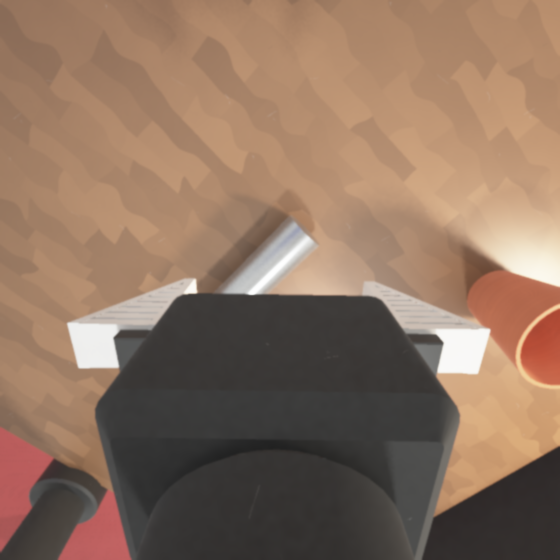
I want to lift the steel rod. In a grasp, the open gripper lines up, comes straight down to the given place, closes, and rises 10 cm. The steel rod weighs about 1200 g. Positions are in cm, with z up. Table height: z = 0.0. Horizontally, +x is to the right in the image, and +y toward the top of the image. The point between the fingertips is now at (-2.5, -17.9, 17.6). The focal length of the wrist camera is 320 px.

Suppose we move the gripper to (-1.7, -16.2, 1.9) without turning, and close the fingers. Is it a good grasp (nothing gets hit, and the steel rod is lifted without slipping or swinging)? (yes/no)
no

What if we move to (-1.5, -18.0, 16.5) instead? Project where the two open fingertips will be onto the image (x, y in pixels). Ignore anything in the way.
(222, 284) and (377, 286)

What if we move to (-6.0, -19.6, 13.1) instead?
(159, 288) and (284, 290)

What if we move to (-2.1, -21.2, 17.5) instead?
(211, 352) and (364, 354)

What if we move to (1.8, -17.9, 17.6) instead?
(292, 293) and (458, 295)
